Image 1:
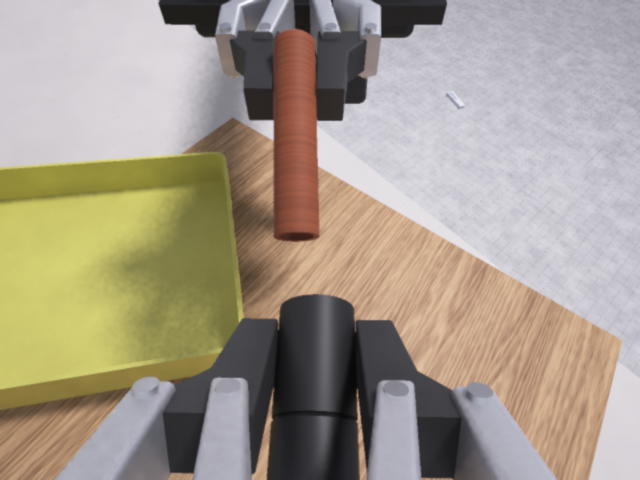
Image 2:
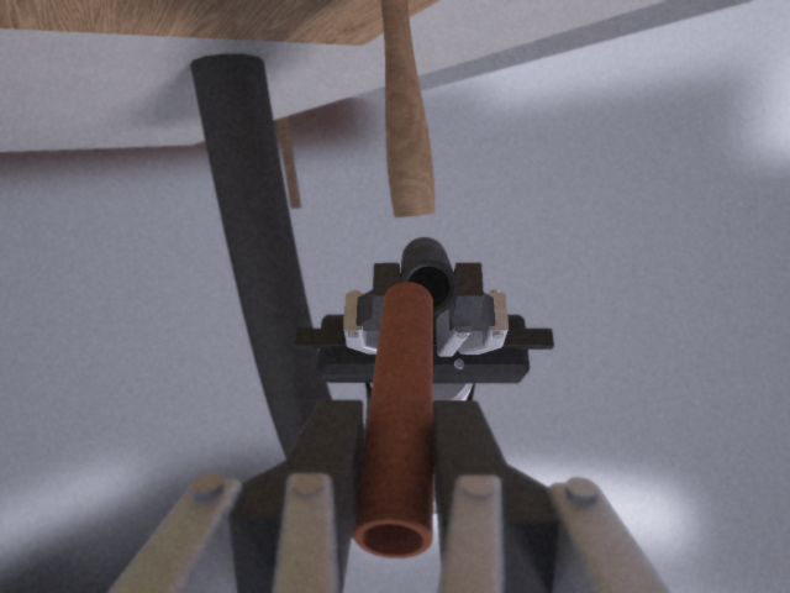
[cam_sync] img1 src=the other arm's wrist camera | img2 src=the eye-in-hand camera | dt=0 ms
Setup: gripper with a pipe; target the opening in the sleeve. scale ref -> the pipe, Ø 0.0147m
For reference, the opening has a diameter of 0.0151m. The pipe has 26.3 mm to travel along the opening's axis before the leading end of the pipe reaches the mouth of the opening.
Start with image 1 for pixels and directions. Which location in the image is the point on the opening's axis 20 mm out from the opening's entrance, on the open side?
[318, 249]
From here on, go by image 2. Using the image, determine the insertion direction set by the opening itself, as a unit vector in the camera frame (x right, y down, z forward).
[0.03, -0.27, 0.96]
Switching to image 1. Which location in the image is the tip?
[296, 236]
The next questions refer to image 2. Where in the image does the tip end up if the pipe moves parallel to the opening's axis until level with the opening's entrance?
[408, 281]
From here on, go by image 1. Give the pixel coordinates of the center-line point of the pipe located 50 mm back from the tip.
[295, 96]
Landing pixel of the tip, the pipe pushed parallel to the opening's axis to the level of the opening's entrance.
[291, 313]
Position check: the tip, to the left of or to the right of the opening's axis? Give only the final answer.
left
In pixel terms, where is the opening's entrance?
[317, 310]
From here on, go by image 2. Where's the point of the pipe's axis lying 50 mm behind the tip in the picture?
[398, 442]
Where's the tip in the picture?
[408, 302]
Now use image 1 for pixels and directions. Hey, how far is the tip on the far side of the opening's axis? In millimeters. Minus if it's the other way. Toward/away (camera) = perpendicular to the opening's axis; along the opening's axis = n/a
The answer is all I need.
3.0
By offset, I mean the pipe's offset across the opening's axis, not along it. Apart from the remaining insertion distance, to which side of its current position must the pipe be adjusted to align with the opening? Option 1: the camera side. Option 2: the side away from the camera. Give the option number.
1
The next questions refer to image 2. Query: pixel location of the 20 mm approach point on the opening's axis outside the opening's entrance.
[431, 304]
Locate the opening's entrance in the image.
[428, 288]
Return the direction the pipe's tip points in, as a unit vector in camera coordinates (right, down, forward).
[0.06, -0.60, 0.80]
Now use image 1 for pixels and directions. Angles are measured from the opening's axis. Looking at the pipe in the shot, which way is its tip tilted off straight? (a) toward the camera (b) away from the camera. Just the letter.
b
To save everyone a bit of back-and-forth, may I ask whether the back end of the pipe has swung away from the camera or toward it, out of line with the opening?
Toward
